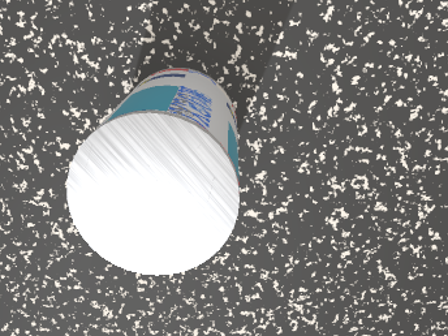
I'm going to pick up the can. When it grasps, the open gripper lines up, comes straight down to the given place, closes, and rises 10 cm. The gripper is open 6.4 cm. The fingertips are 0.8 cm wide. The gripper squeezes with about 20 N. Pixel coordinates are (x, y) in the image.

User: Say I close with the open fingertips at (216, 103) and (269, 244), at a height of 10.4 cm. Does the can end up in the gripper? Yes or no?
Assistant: No
